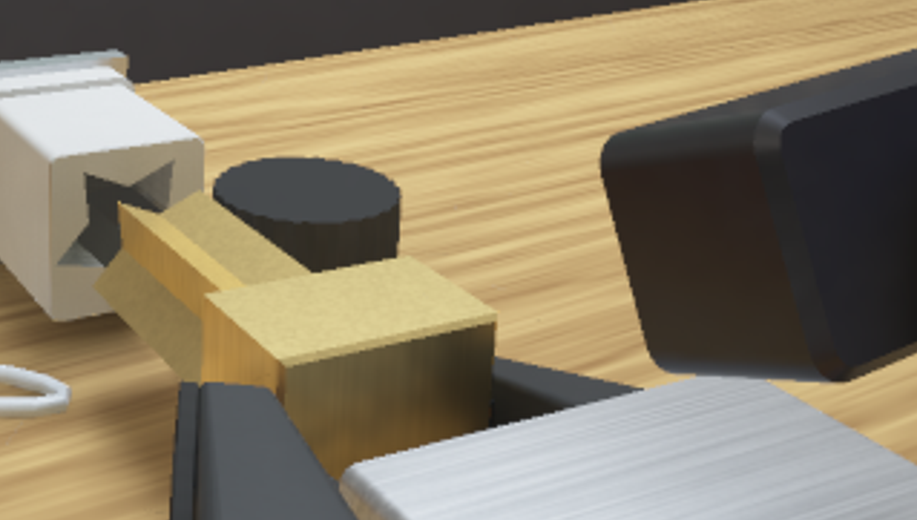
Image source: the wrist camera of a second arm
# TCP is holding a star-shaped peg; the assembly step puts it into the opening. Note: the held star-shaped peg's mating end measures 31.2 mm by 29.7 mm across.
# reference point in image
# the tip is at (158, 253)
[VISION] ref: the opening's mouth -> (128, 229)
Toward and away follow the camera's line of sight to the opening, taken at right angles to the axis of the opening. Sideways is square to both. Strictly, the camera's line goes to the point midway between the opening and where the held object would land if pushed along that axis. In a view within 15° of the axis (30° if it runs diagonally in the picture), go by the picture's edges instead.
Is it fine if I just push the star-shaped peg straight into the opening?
Yes. It's lined up and straight, so guide it straight in.
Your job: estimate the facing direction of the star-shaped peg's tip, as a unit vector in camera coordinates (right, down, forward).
[-0.42, -0.24, 0.88]
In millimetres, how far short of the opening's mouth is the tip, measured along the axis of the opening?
16.1 mm
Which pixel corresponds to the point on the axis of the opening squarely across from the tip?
(158, 255)
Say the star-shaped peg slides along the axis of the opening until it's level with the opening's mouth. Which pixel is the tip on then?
(128, 227)
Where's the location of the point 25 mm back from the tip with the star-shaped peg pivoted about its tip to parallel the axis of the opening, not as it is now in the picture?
(210, 299)
